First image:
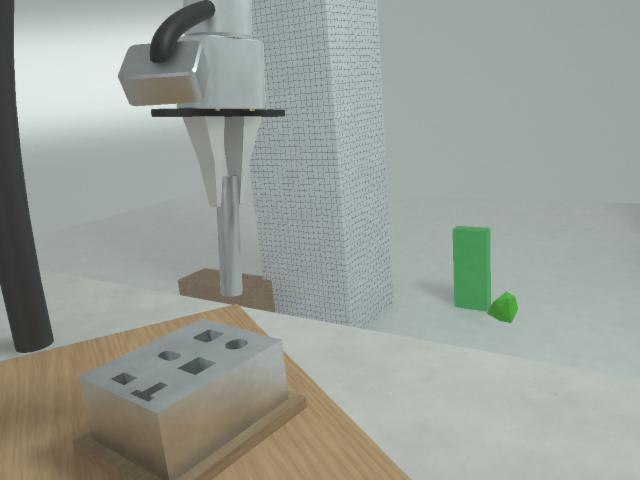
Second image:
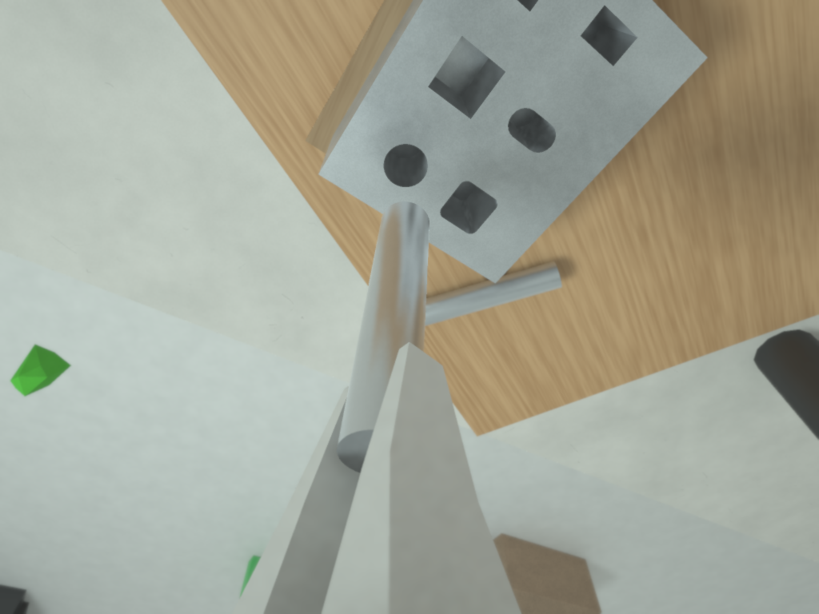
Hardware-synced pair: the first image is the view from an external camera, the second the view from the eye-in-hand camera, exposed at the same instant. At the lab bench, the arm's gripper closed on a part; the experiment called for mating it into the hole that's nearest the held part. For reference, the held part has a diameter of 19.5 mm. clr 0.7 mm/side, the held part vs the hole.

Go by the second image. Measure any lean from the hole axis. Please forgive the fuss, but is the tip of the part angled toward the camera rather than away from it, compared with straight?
Yes
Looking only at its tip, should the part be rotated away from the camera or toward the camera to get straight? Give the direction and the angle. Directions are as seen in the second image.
Away from the camera, 4.2°
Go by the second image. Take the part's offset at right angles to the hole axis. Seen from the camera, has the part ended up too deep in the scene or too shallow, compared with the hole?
Too deep
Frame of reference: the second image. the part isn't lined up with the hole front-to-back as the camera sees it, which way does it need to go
forward, toward the camera
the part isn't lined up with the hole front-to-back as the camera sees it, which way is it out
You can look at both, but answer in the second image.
back, away from the camera
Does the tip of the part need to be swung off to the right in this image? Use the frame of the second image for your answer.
No.
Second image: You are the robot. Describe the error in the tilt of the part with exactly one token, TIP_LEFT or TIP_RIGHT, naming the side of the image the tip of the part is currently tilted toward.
TIP_RIGHT
